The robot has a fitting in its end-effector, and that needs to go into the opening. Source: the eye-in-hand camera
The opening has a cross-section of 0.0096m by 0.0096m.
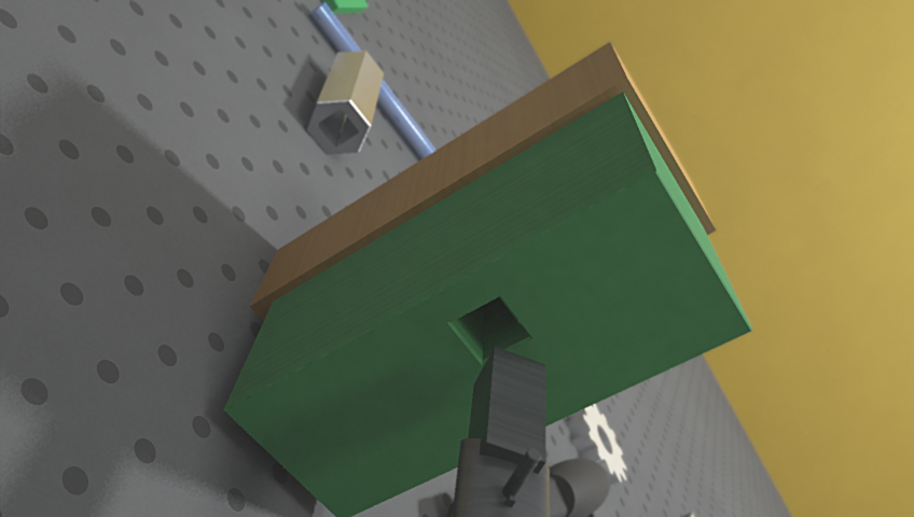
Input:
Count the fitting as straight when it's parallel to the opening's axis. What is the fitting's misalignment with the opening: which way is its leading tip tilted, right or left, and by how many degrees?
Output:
Right, 3 degrees
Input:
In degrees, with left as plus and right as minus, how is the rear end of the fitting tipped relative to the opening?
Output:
+3°
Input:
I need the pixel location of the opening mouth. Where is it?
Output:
(490, 331)
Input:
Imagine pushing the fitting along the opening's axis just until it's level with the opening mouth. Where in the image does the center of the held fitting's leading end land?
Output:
(509, 353)
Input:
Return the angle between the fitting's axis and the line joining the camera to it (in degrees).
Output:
42°
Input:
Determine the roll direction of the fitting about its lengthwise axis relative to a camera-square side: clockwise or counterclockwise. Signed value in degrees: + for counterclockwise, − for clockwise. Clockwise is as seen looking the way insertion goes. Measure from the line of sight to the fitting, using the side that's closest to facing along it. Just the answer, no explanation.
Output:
-21
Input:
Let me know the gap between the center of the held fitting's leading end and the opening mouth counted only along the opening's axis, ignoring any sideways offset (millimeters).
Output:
5.4 mm
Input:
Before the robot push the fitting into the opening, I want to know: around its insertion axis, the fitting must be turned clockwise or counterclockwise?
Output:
Clockwise
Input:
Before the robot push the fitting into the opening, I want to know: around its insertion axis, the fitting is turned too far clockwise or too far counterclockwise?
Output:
Too far counterclockwise
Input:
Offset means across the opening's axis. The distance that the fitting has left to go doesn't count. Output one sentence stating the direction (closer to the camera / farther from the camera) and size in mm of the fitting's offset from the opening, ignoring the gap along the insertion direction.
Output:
The fitting is 4.7 mm farther from the camera.
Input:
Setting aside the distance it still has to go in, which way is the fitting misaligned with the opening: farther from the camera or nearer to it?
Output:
Farther
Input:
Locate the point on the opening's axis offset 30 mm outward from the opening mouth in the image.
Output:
(488, 459)
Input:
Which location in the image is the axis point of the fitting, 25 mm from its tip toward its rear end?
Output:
(502, 493)
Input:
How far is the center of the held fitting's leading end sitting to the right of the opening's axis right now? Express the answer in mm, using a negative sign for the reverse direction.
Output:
3.2
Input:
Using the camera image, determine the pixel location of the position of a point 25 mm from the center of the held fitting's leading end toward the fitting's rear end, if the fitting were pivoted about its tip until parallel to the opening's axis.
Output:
(511, 486)
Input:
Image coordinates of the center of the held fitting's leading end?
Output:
(509, 373)
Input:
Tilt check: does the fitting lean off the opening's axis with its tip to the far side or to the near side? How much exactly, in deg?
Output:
near side, 3°
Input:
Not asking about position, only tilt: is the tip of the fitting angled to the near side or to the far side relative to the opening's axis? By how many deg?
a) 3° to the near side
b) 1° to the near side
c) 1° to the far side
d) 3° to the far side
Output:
a
